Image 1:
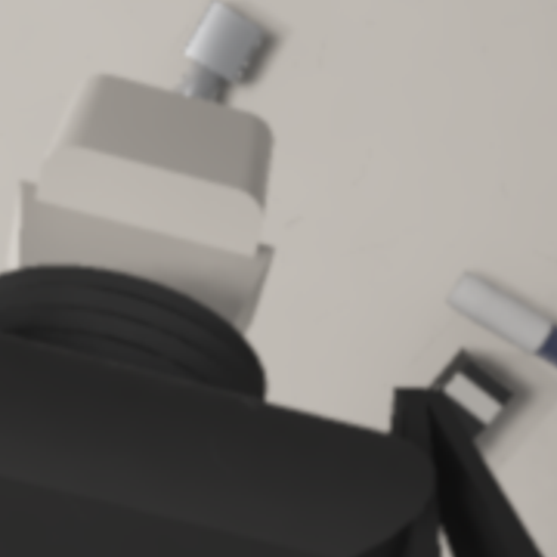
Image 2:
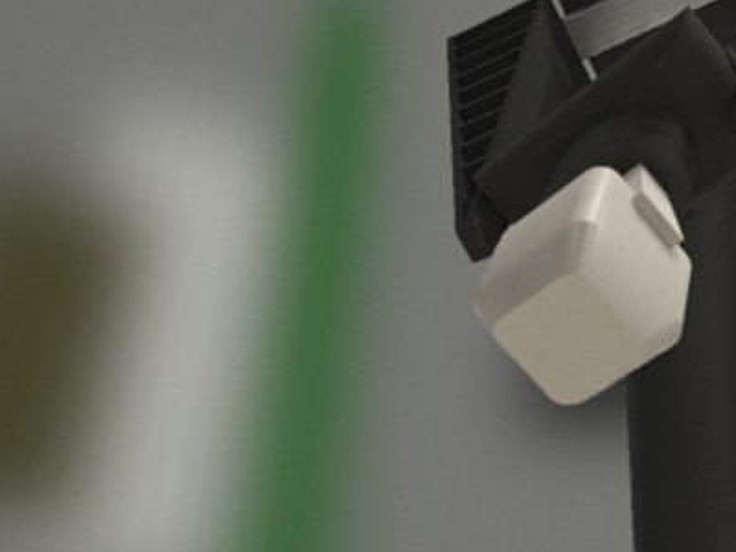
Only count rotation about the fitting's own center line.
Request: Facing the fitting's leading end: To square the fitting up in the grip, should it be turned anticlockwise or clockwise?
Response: Clockwise

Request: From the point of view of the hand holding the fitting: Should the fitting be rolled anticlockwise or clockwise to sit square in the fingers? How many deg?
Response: 14 degrees anticlockwise

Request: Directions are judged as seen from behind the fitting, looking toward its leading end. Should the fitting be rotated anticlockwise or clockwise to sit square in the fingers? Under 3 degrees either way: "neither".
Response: Anticlockwise
